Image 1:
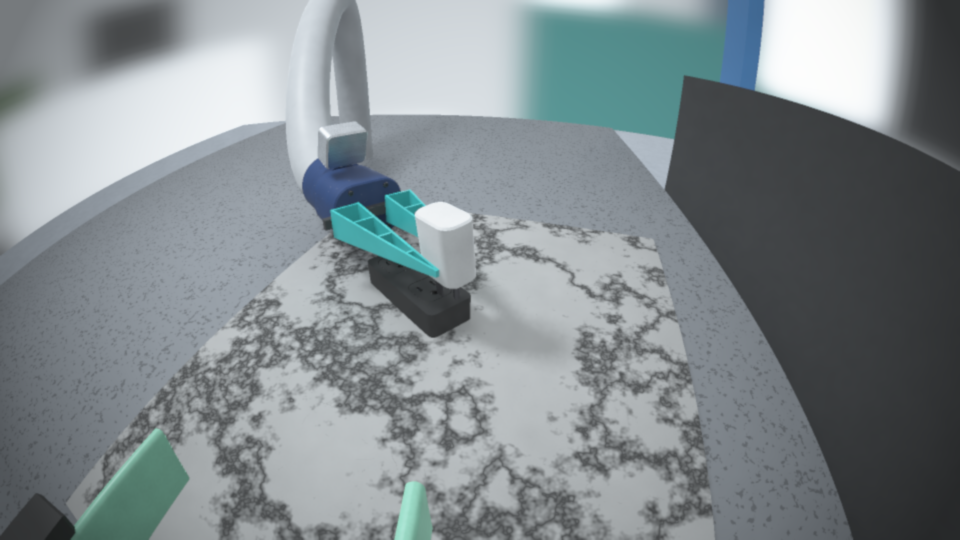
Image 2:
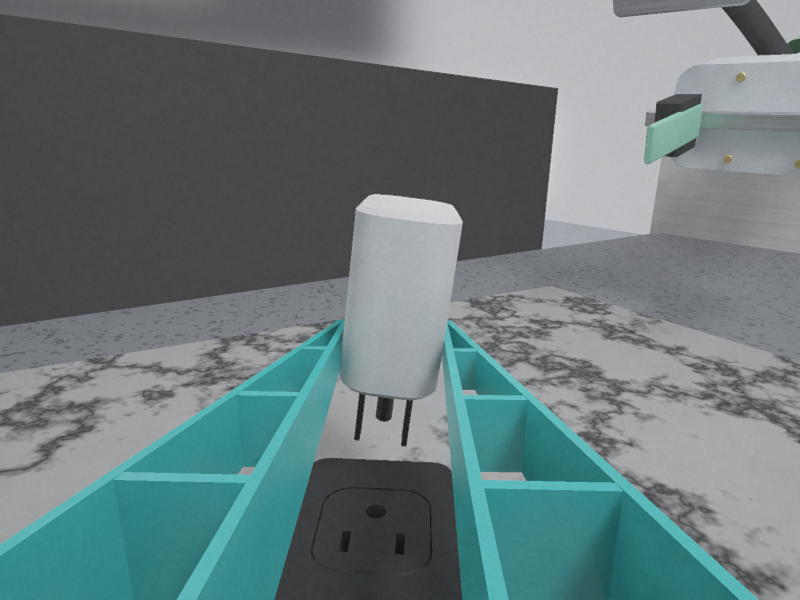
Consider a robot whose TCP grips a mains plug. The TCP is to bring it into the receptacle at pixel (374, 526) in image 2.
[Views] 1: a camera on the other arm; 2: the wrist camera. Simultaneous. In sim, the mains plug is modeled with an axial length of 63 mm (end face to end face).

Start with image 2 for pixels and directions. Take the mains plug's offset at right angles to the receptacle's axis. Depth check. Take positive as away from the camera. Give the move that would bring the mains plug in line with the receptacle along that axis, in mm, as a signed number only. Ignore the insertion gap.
-27
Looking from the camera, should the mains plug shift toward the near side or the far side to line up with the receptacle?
Near side
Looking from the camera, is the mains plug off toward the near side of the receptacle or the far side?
Far side
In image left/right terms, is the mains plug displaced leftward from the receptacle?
No
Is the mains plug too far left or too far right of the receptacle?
right
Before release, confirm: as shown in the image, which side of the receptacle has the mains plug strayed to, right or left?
Right
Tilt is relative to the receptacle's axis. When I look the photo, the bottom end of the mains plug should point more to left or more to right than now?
right
